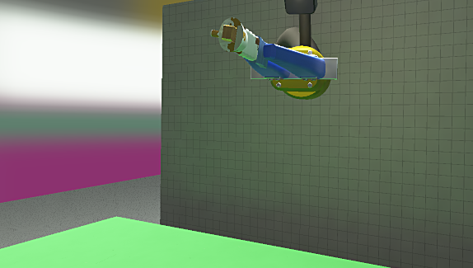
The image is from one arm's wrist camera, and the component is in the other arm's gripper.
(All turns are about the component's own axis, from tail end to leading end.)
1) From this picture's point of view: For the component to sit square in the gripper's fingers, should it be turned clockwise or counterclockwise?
Counterclockwise

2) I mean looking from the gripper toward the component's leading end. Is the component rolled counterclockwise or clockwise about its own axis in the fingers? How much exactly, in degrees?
Counterclockwise, 10°
